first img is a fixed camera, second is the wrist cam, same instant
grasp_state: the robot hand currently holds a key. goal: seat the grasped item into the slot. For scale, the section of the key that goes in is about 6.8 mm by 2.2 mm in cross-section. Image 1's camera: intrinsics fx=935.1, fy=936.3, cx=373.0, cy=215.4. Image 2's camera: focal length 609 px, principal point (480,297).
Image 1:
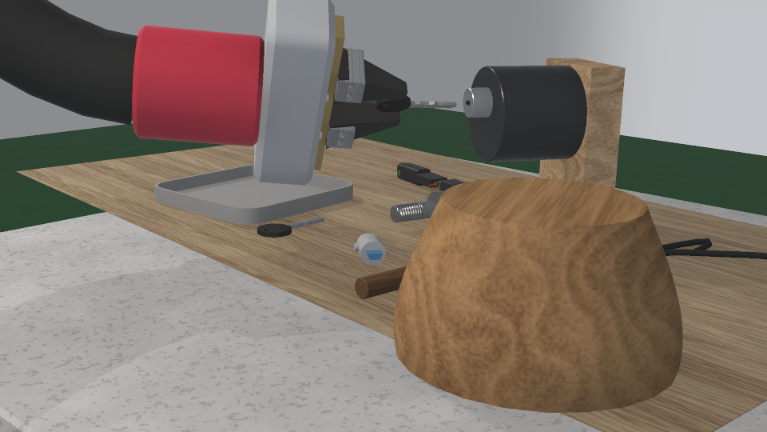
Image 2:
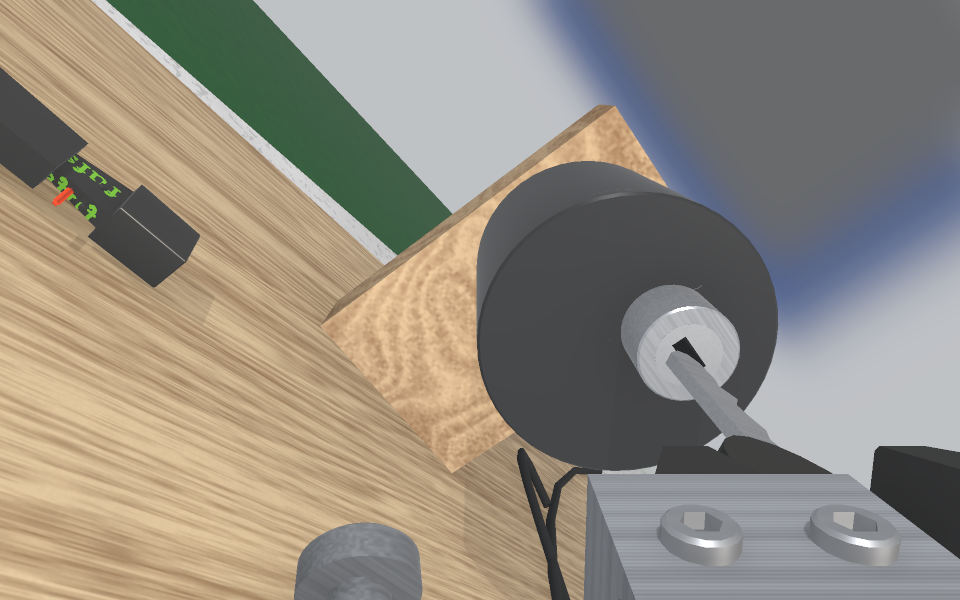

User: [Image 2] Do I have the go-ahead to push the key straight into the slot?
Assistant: No. Roll the key 30.7 deg clockwise, as seen from its tail end. Move the key 4 mm right and 3 mm toward the bottom of the picture. Then guide it straight in.
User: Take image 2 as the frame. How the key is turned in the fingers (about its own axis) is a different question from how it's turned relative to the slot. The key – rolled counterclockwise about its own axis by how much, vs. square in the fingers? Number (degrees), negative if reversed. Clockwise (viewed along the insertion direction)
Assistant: -22.4
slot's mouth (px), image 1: (468,102)
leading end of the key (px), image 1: (456,104)
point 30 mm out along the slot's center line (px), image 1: (424,103)
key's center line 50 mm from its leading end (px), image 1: (383,103)
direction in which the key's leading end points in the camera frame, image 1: [0.97, -0.01, 0.26]
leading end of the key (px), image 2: (679,358)
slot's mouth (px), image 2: (689,355)
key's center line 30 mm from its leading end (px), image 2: (758,446)
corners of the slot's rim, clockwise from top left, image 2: (671,345), (685,336), (705,365), (692,374)
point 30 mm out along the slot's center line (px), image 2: (759,441)
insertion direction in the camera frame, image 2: [-0.01, -0.32, 0.95]
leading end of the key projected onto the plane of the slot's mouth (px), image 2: (668,343)
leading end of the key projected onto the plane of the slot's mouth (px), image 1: (465,104)
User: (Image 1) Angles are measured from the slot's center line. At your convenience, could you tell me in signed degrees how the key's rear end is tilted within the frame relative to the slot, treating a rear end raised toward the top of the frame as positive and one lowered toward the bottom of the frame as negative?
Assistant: +2.2°
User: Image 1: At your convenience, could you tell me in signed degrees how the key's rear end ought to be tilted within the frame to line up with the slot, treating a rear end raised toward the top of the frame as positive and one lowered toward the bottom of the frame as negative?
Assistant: -2.2°
